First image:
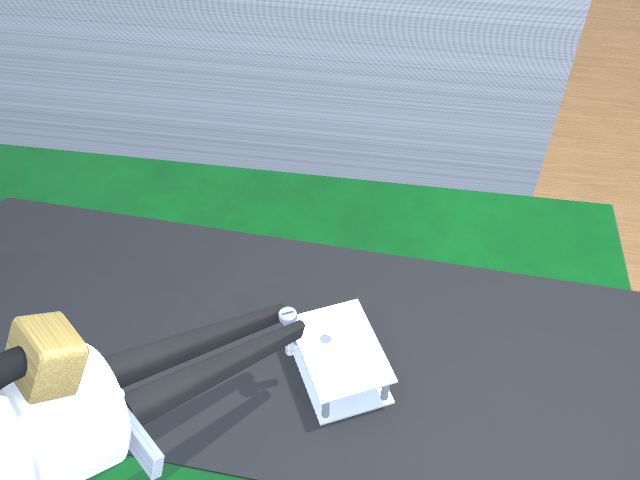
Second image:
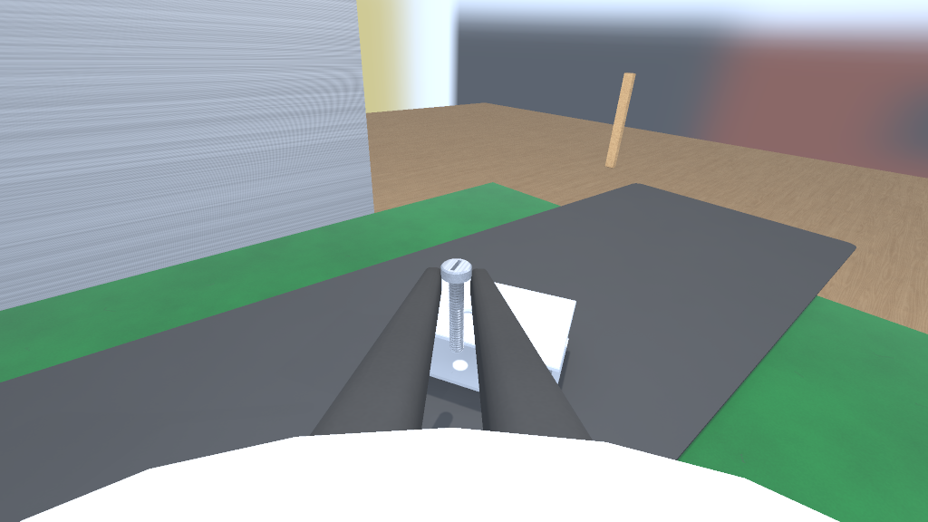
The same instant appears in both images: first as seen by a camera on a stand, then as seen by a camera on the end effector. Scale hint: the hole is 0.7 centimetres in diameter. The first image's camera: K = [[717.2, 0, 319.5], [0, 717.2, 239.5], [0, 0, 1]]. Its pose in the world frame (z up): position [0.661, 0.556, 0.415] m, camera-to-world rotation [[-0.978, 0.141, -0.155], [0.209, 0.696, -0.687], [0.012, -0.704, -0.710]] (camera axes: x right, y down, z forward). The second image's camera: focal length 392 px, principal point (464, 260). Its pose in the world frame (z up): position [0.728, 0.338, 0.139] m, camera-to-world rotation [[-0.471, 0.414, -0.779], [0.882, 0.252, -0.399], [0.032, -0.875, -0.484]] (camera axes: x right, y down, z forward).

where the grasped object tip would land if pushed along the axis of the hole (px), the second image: (456, 351)
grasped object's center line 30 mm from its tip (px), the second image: (456, 287)
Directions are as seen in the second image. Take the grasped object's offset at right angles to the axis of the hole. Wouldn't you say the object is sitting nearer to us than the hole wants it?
Yes
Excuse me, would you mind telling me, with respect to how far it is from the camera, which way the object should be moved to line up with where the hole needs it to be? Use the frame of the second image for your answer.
Farther from the camera
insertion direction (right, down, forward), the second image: [-0.03, 0.87, 0.48]
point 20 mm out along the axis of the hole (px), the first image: (325, 319)
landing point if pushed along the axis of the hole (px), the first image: (290, 354)
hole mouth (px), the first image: (325, 337)
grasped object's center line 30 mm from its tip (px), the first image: (288, 323)
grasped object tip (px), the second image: (456, 348)
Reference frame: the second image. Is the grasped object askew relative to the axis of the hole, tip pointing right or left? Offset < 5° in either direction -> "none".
none
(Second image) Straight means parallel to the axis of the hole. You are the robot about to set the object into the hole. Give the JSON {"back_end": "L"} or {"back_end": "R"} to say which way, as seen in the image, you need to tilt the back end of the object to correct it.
{"back_end": "R"}
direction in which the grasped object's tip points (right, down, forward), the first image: [0.01, 0.72, 0.70]
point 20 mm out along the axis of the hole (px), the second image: (469, 278)
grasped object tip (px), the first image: (289, 352)
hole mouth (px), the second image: (467, 314)
